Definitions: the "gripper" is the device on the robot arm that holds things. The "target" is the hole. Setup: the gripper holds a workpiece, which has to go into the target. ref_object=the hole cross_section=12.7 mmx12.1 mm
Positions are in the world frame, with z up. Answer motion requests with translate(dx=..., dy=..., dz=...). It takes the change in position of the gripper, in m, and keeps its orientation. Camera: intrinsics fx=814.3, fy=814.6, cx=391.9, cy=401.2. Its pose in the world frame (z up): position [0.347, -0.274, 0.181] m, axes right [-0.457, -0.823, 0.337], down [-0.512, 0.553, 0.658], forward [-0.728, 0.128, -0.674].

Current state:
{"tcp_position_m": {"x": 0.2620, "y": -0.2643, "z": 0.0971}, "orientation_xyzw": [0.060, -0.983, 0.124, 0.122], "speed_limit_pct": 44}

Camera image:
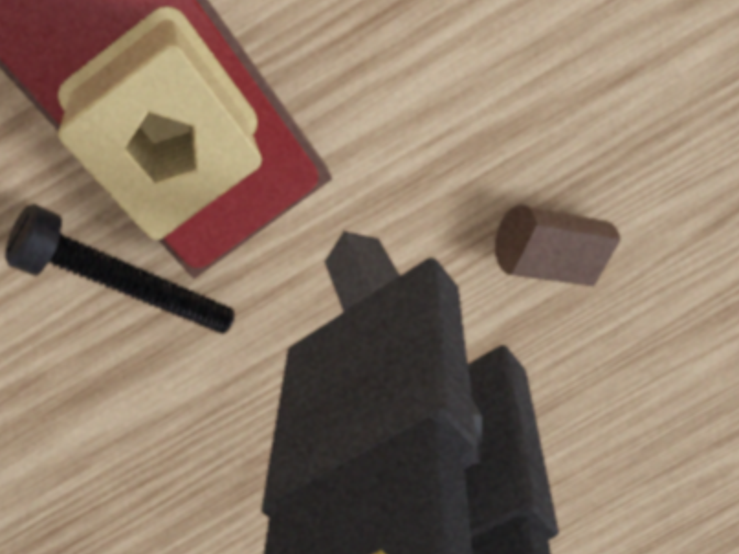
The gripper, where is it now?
{"x": 0.2620, "y": -0.2643, "z": 0.0971}
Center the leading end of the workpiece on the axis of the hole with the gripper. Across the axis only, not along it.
translate(dx=0.0344, dy=0.0163, dz=-0.0067)
